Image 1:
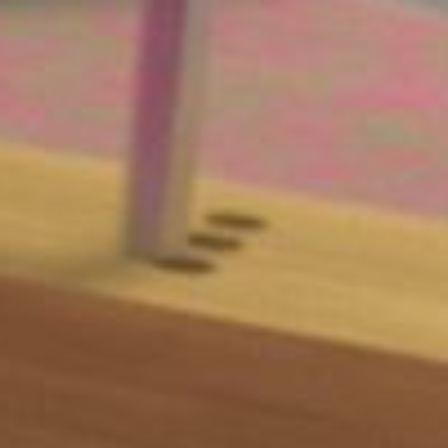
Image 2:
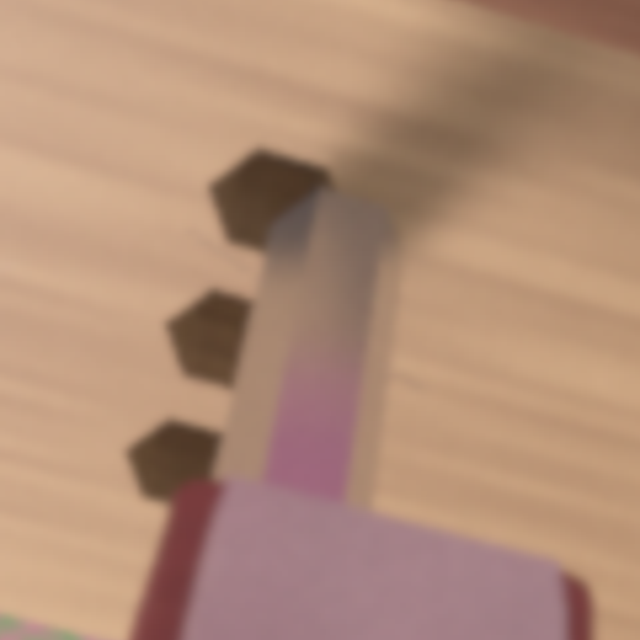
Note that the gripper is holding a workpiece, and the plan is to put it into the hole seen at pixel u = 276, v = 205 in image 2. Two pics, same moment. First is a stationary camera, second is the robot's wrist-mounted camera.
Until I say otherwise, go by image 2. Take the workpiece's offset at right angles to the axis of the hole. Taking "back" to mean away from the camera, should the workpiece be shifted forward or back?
forward
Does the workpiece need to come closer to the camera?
Yes.
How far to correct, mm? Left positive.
4 mm
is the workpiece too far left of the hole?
no
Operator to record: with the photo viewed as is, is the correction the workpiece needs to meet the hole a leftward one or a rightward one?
Leftward
